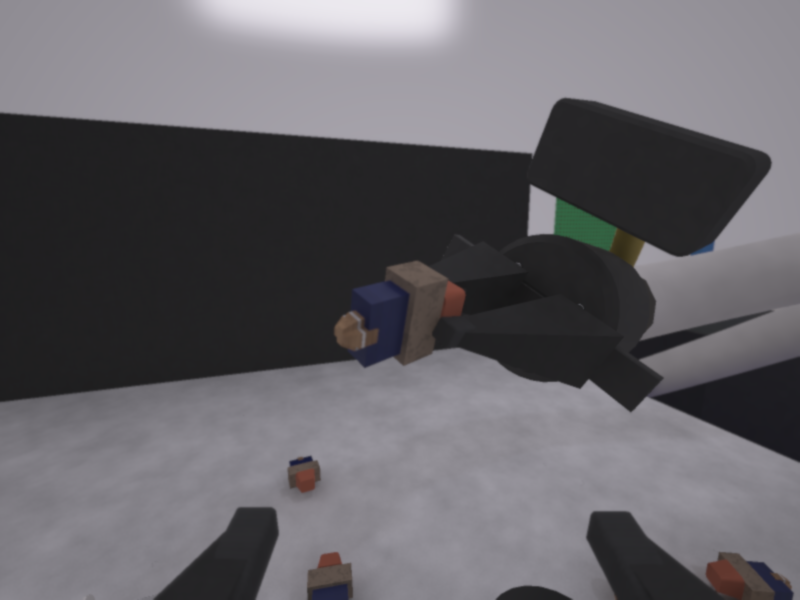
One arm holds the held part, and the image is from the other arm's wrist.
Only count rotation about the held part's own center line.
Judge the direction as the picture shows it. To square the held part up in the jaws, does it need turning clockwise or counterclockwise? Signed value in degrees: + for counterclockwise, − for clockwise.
-8
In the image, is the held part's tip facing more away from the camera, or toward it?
Toward
